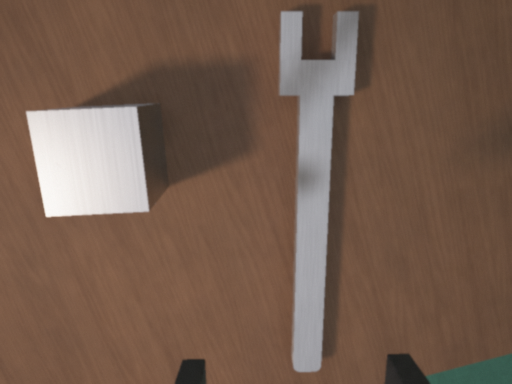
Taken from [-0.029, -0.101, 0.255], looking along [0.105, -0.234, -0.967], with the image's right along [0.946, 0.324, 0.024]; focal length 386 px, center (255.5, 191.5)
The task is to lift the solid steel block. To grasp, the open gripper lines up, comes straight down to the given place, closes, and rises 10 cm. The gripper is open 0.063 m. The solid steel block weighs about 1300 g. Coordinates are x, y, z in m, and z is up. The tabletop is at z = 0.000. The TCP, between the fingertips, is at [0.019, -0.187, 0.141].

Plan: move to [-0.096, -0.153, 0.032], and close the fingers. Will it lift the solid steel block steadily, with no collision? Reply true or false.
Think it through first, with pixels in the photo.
Open fingertips: [49, 140] and [160, 138]
Their height above the table: 0.032 m
Way in: clear.
The fingers overlap it by 0.024 m from their tips.
Width at the pads: 0.055 m
Once gripped, the pads press on it head-on.
Weight: about 1300 g
Center of mass: [108, 154], 0.009 m horizontally from the middle of where it's gripped
The pads can hold that.
Answer: true
